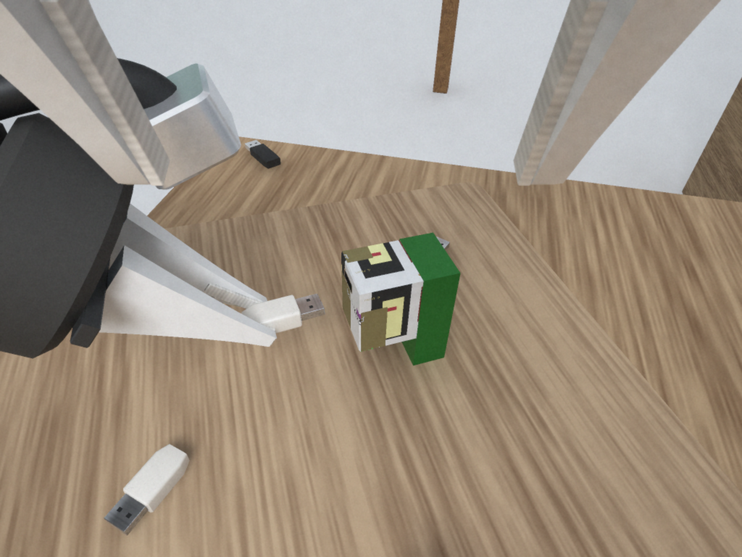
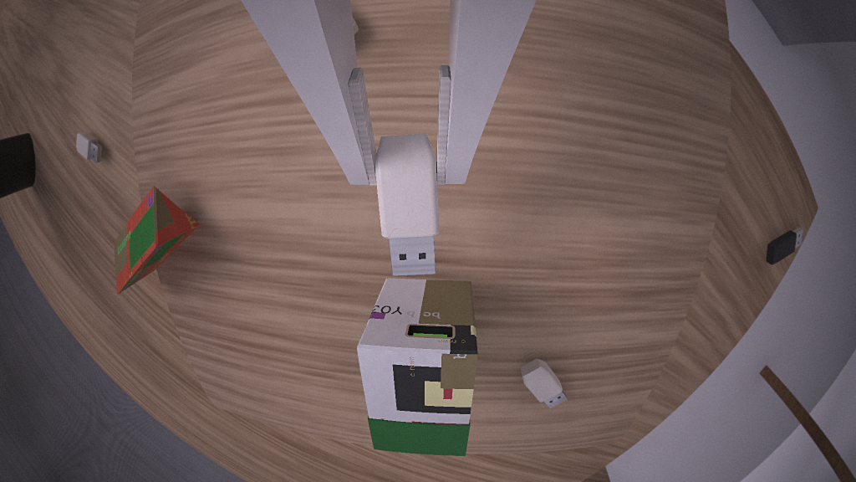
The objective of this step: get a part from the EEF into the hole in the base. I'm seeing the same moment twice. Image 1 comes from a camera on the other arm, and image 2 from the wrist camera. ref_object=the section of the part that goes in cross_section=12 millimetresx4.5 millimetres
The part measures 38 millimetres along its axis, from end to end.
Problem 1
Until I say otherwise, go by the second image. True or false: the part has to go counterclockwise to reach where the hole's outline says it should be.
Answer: False.
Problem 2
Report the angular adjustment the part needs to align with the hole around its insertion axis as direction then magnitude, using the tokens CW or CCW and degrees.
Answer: CW 4
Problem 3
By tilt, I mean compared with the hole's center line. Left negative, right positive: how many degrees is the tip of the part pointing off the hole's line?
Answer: 3°
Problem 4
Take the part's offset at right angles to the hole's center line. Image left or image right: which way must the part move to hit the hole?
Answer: Image right
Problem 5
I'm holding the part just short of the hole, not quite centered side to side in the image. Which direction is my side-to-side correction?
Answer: Rightward.
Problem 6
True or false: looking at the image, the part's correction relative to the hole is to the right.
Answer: True
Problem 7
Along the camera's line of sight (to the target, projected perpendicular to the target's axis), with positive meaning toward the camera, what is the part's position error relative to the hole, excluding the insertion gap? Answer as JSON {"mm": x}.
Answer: {"mm": -7.1}
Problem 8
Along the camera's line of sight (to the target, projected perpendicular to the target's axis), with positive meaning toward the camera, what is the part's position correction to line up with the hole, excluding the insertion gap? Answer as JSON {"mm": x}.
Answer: {"mm": 7.1}
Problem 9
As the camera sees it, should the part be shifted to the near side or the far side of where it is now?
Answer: the near side
